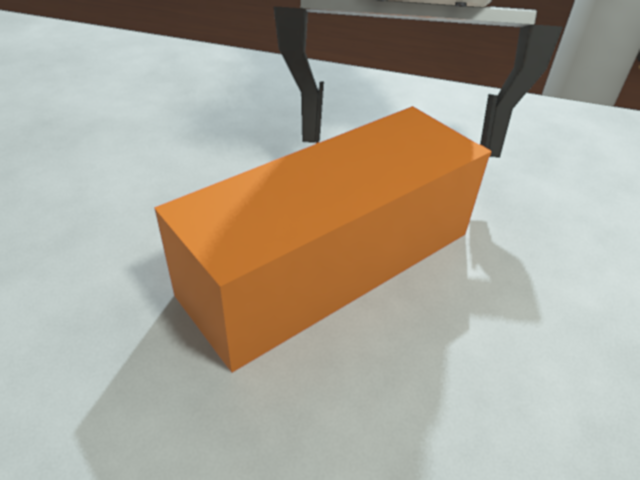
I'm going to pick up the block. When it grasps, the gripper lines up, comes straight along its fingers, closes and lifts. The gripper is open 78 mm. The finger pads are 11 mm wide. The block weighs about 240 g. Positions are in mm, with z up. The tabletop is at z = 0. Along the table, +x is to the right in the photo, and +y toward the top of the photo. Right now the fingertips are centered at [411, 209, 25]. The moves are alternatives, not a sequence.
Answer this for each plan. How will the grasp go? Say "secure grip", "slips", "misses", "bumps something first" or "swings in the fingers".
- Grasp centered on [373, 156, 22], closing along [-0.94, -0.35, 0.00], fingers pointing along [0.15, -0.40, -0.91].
bumps something first
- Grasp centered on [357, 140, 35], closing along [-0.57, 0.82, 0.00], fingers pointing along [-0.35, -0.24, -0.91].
secure grip
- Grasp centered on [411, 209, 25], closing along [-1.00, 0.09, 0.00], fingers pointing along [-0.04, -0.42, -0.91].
slips
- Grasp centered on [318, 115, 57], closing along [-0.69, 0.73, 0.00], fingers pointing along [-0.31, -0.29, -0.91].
misses
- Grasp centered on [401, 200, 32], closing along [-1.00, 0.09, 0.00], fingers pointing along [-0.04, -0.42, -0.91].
slips
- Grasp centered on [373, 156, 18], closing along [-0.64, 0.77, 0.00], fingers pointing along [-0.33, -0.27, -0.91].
secure grip
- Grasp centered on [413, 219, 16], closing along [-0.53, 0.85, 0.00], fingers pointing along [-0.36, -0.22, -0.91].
bumps something first
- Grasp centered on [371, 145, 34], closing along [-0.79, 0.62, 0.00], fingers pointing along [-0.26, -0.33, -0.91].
secure grip
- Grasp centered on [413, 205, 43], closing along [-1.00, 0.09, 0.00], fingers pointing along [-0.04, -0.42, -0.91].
slips
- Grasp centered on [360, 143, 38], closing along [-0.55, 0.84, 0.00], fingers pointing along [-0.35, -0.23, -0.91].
secure grip
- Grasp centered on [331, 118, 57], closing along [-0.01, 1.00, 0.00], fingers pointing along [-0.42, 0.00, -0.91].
misses
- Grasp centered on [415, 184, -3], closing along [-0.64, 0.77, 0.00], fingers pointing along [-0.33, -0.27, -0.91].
bumps something first
